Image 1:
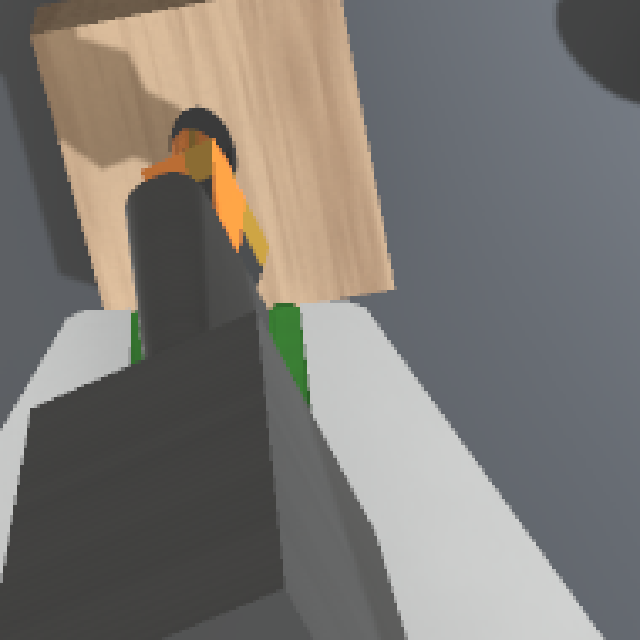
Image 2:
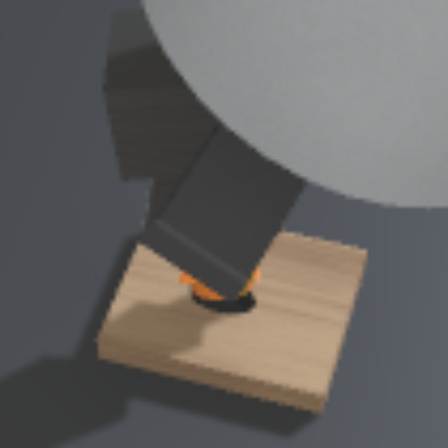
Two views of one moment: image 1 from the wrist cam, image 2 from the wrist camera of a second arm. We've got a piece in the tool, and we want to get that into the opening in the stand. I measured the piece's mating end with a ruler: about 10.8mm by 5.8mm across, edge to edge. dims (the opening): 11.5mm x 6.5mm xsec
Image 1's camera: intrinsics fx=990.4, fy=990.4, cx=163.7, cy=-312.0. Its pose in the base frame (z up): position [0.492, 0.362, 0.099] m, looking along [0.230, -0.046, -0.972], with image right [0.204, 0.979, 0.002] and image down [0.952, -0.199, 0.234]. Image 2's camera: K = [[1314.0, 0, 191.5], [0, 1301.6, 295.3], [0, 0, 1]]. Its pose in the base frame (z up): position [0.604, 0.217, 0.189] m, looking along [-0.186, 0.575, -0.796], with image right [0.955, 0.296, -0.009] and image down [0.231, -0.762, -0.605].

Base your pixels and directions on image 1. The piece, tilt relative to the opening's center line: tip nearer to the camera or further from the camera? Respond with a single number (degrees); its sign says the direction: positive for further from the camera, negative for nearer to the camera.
6
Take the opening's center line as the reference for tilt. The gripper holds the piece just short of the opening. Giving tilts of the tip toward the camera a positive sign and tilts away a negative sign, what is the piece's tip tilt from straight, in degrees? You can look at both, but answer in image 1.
-6°
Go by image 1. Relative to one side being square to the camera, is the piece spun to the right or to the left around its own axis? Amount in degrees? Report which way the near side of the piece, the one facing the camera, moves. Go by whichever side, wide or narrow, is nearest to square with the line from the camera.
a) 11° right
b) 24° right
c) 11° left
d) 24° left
d
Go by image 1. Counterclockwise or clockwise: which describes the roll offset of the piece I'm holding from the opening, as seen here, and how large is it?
Counterclockwise, 15°.
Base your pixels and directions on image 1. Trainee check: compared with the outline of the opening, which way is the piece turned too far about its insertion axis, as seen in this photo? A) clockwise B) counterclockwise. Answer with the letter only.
B
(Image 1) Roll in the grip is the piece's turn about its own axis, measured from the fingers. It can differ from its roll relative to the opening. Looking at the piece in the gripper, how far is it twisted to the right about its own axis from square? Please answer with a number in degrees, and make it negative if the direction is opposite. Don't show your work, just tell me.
-24
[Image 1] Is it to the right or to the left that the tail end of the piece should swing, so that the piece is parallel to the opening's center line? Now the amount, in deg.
right, 1°
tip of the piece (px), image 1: (204, 170)
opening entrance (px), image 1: (203, 154)
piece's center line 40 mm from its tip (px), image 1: (219, 546)
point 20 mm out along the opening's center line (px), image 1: (212, 309)
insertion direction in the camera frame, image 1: [0.00, -0.23, 0.97]
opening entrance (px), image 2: (222, 297)
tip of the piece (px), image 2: (222, 287)
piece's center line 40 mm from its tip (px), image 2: (199, 120)
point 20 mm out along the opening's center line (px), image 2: (224, 223)
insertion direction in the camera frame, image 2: [0.01, 0.60, 0.80]
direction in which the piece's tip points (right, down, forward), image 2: [0.10, 0.63, 0.77]
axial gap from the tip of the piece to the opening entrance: 0.003 m
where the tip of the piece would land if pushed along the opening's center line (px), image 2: (222, 296)
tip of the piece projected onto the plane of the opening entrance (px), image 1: (203, 152)
